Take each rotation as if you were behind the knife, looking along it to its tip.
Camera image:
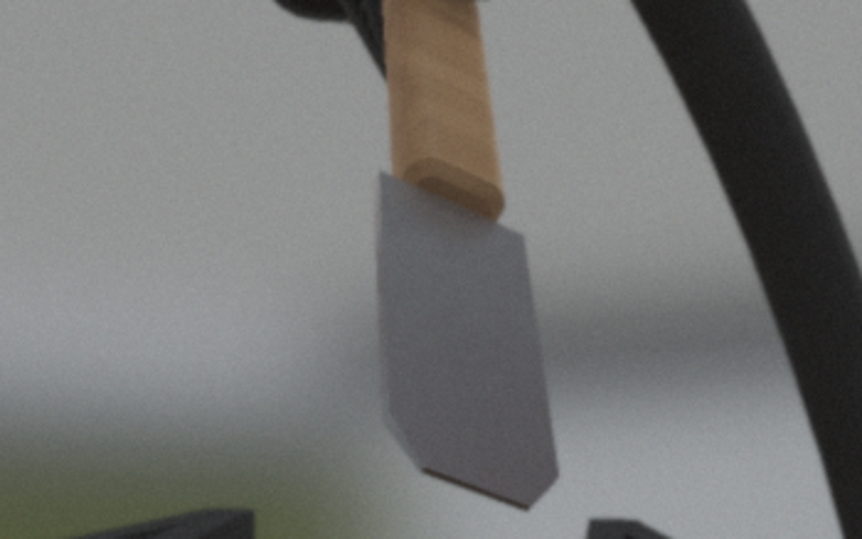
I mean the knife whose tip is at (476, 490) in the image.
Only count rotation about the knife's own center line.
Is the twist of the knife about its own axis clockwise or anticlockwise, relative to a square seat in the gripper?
Anticlockwise
